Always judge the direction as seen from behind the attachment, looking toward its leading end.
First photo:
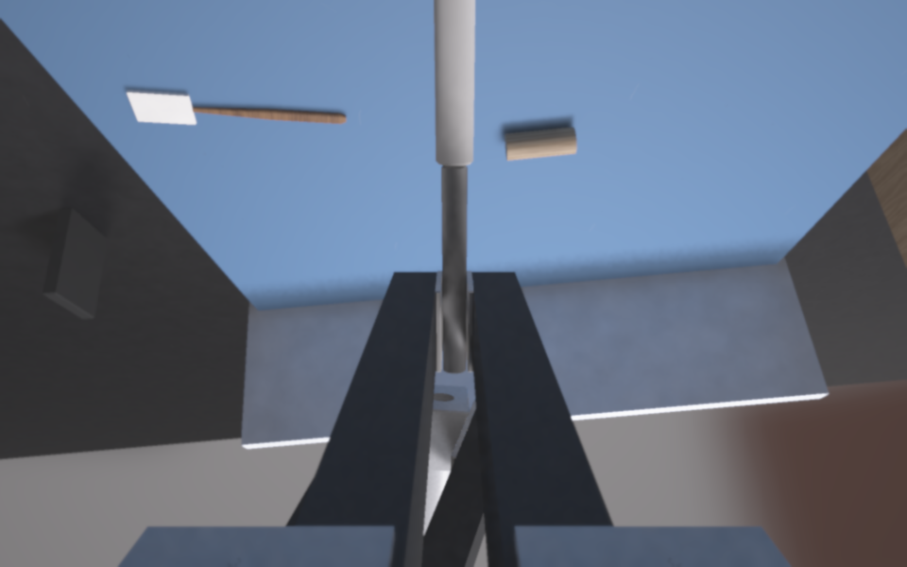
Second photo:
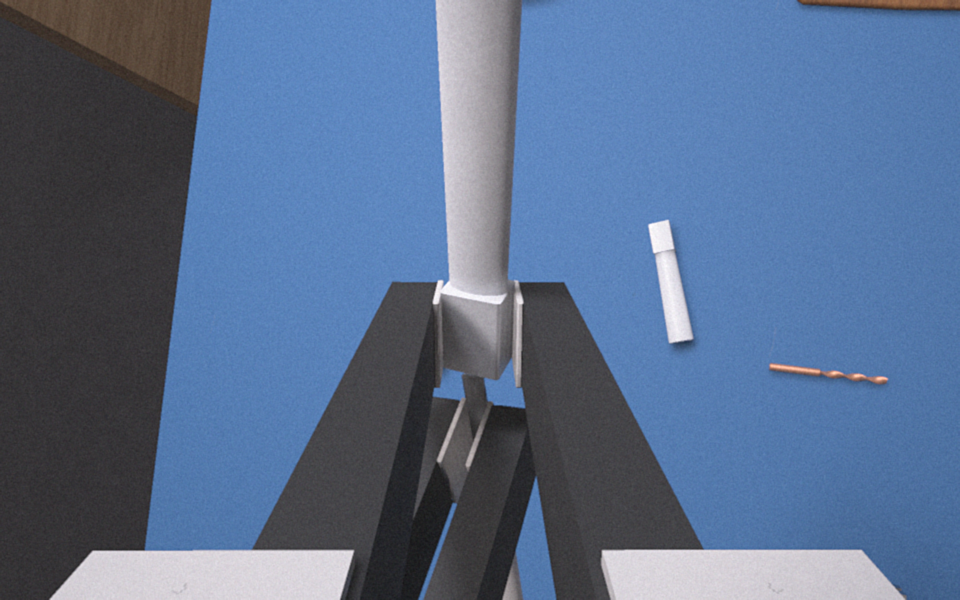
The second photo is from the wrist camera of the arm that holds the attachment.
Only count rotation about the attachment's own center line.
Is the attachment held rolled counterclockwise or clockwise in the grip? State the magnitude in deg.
21.3° clockwise
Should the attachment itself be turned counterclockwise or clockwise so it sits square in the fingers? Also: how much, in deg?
21.3° counterclockwise
